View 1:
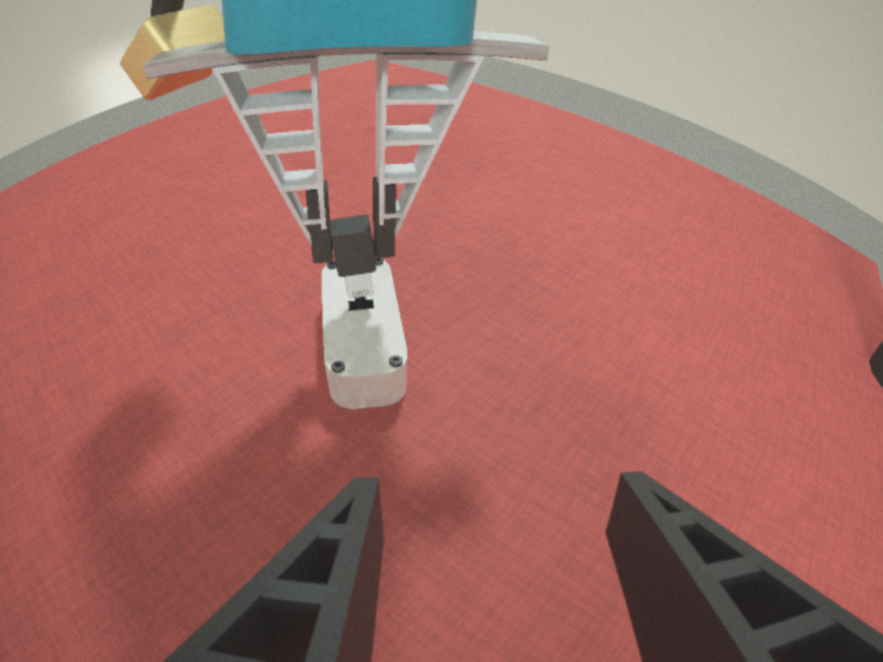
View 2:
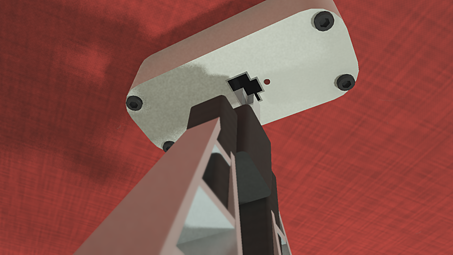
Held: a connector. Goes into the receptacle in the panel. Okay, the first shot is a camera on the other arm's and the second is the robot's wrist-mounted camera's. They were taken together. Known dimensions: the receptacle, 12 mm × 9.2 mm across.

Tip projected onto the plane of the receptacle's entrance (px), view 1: (361, 305)
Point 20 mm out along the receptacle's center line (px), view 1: (359, 269)
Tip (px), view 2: (241, 105)
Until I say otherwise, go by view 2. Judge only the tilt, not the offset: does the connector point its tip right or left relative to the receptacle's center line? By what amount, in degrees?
Right, 2.1 degrees
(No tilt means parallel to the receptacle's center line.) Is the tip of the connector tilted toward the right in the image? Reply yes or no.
yes
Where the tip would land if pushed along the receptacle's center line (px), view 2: (242, 91)
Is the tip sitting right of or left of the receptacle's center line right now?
Left
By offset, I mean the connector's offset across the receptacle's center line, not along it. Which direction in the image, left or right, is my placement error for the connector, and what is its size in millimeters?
Left, 0.8 mm
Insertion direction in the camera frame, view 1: [-0.07, 0.72, 0.69]
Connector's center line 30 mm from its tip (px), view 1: (351, 236)
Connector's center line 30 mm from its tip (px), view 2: (236, 165)
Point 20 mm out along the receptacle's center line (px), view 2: (243, 127)
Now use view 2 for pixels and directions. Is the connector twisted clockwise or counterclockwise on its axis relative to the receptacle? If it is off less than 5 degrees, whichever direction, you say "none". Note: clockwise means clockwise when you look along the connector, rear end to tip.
none
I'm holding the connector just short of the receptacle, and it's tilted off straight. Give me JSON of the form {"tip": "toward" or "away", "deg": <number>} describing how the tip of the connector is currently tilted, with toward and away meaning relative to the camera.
{"tip": "away", "deg": 4.3}
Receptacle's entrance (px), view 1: (361, 304)
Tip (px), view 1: (360, 292)
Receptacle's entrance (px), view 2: (244, 90)
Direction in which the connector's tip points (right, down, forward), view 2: [0.08, -0.58, 0.81]
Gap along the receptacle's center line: 7.9 mm
